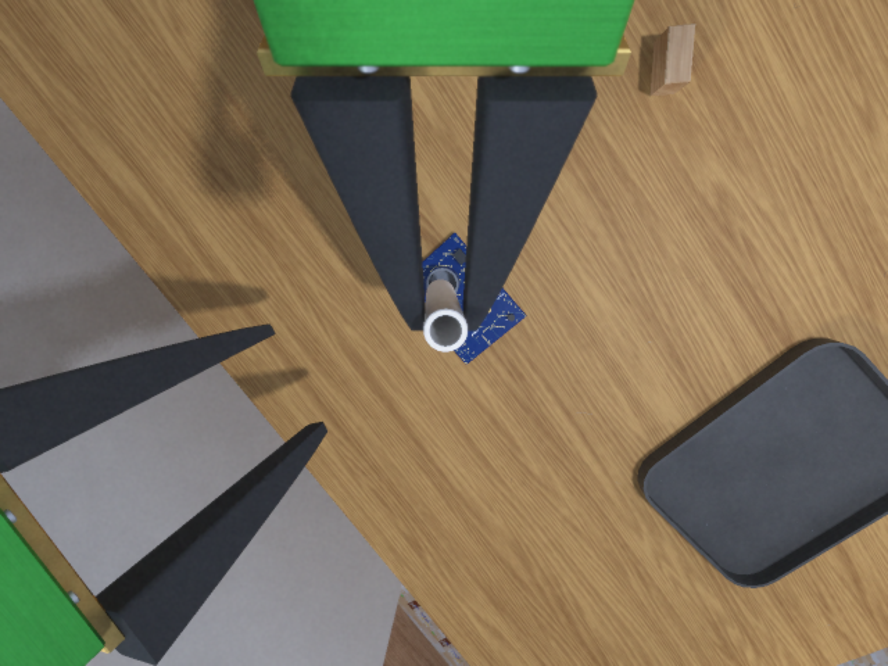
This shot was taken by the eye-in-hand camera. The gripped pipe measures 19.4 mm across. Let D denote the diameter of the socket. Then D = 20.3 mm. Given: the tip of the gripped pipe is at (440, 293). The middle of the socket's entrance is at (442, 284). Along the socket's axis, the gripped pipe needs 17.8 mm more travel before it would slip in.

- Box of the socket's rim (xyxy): [428, 270, 456, 298]
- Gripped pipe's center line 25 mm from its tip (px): (441, 300)
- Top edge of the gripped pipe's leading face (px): (440, 279)
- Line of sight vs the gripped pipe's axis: 9 deg
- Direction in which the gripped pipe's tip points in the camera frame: [-0.03, -0.25, 0.97]
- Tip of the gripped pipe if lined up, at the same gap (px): (439, 287)
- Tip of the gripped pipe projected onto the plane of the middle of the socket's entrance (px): (443, 290)
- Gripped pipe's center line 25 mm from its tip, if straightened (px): (436, 299)
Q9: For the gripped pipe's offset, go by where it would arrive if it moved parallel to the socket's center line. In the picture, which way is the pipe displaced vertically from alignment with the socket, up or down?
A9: Down
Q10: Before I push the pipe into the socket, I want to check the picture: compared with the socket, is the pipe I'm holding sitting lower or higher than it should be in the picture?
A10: lower
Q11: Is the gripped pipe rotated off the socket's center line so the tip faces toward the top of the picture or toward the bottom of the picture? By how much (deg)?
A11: 1 deg up
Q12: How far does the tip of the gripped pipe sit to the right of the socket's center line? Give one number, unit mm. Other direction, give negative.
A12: +1
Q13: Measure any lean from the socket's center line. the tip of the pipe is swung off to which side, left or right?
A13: left
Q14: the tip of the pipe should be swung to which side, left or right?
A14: right
